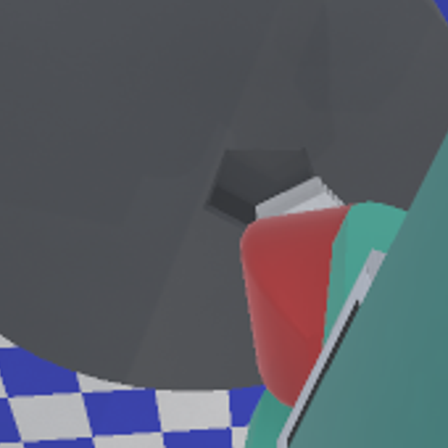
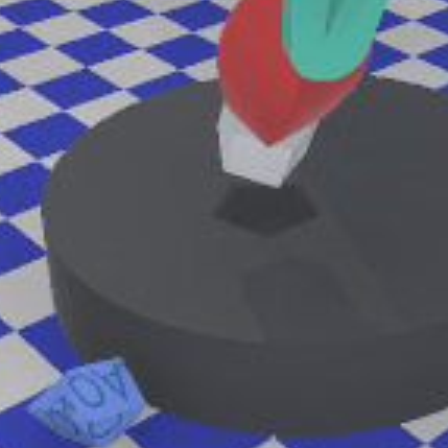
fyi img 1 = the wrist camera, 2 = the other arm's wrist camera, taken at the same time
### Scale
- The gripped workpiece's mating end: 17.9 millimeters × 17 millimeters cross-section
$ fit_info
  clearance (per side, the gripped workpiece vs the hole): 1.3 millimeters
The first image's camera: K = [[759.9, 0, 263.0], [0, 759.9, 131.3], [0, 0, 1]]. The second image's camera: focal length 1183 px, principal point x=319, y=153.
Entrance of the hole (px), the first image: x=264, y=191
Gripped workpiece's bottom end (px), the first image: x=305, y=230
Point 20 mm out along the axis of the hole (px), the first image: x=272, y=267
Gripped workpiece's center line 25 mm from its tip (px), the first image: x=326, y=286
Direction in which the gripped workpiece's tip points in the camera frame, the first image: [-0.06, -0.17, 0.98]
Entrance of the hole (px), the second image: x=267, y=204
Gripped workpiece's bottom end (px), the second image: x=257, y=152
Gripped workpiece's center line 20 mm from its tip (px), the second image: x=283, y=80
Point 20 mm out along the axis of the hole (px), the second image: x=265, y=118
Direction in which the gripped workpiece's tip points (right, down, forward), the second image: [-0.27, 0.64, 0.72]
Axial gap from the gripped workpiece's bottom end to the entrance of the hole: 16.5 mm
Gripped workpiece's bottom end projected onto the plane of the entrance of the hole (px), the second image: x=259, y=224
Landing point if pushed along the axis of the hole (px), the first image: x=296, y=169

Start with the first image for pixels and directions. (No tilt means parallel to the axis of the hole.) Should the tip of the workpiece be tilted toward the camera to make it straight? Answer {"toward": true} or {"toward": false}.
{"toward": true}

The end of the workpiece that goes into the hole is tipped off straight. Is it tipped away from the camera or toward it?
away

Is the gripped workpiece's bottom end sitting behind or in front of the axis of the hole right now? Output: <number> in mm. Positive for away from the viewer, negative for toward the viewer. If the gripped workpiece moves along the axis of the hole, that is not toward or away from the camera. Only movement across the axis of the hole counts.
-4.0

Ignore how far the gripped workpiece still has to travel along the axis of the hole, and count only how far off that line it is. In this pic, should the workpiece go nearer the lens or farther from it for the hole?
Farther

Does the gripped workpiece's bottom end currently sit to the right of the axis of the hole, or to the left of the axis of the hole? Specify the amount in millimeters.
Right, 6.2 mm

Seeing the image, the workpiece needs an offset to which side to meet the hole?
The left

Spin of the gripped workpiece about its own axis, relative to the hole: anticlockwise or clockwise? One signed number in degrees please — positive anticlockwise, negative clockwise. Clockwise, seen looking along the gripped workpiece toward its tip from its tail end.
26
